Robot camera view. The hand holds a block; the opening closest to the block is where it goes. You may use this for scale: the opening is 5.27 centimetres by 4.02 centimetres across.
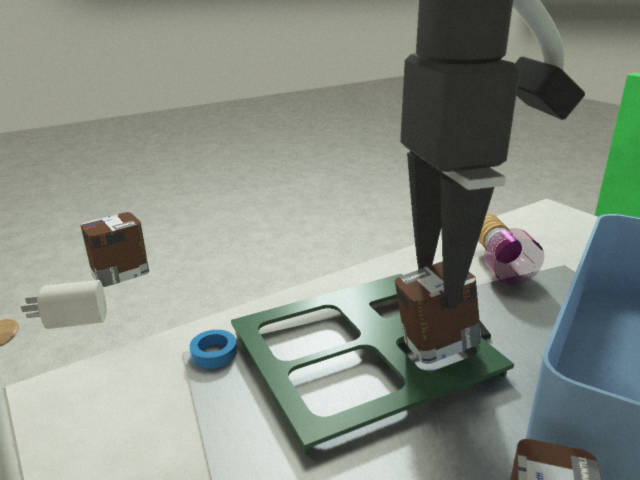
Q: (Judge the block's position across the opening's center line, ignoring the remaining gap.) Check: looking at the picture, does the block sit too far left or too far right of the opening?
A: Too far right
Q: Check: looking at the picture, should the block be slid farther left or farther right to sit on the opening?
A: Farther left
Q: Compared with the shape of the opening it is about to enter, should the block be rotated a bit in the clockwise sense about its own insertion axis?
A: No
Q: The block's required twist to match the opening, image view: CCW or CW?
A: CCW
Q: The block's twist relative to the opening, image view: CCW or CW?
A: CW
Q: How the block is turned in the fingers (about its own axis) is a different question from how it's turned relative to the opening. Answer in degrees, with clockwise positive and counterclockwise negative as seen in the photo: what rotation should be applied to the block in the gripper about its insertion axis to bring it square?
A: +3°
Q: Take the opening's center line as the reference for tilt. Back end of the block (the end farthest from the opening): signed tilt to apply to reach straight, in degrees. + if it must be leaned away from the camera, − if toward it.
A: 4°
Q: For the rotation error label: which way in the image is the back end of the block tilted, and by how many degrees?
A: Left, 10°
